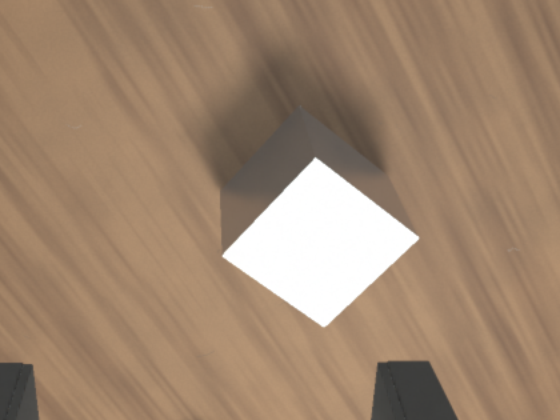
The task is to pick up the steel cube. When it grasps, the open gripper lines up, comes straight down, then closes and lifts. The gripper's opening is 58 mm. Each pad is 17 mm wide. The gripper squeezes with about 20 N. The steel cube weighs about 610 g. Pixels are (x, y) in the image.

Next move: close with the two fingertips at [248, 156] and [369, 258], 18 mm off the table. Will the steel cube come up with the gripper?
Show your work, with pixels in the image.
Way in: clear.
The fingers overlap it by 24 mm from their tips.
Width at the pads: 43 mm
Once gripped, the pads press on it head-on.
Weight: about 610 g
Center of mass: [311, 212], 1 mm horizontally from the middle of where it's gripped
The pads can hold that.
Answer: Yes
